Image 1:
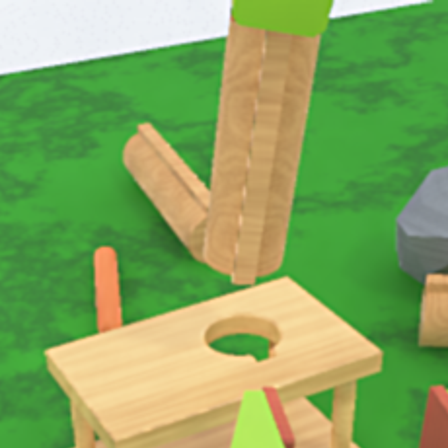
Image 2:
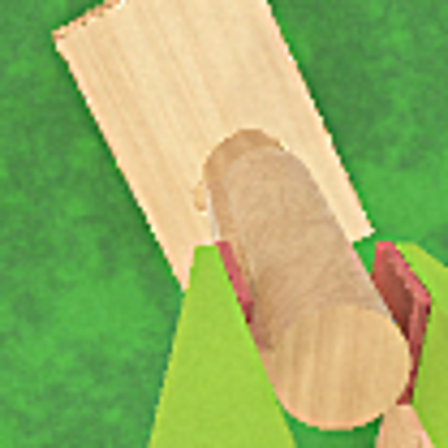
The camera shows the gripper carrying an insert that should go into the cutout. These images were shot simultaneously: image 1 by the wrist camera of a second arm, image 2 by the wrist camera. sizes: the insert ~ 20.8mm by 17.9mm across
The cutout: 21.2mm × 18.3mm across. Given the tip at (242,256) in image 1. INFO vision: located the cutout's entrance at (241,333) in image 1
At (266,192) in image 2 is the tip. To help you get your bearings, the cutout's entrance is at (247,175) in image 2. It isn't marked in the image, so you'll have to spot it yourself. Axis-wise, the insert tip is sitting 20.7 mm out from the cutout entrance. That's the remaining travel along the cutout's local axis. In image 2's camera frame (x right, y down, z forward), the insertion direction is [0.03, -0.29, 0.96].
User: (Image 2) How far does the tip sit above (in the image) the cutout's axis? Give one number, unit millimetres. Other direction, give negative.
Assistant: -0.1
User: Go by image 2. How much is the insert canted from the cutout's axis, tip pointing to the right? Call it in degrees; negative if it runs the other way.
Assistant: 3
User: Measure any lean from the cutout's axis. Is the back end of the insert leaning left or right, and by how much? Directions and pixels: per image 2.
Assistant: Left, 3°
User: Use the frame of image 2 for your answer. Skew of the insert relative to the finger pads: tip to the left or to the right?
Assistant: Right
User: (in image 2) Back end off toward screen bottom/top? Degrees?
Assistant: Toward screen bottom, 7°
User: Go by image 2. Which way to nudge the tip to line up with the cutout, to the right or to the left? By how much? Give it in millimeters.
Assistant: Left, 0.1 mm
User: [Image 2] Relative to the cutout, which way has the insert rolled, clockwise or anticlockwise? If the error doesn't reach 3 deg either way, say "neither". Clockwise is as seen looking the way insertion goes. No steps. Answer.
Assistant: Clockwise
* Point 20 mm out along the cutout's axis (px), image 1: (242,259)
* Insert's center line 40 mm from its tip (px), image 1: (266,83)
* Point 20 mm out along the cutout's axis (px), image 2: (265,191)
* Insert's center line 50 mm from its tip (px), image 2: (305,286)
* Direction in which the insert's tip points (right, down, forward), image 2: [0.08, -0.40, 0.91]
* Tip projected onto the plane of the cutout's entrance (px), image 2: (248,175)
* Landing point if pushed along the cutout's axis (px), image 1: (242,333)
